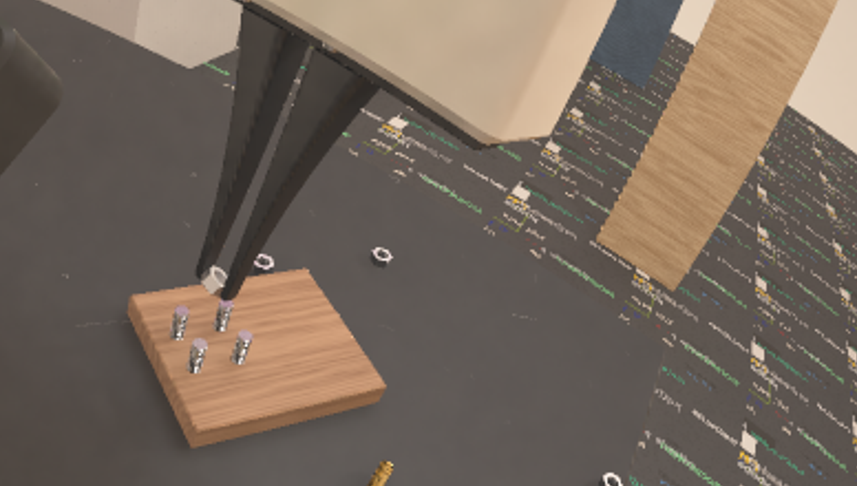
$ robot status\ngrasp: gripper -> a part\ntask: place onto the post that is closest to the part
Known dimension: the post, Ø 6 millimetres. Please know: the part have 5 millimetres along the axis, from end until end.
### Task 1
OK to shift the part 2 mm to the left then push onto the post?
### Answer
Not yet. That move goes the wrong way. Swing the part's tail end 31° to the left and 10° toward the viewer, pivoting on its bottom. Move the part 2 mm to the right. Then push it straight on.
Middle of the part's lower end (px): (211, 286)
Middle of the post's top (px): (200, 343)
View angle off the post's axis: 45°
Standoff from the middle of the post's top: 29 mm
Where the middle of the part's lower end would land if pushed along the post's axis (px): (196, 341)
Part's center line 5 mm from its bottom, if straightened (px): (213, 275)
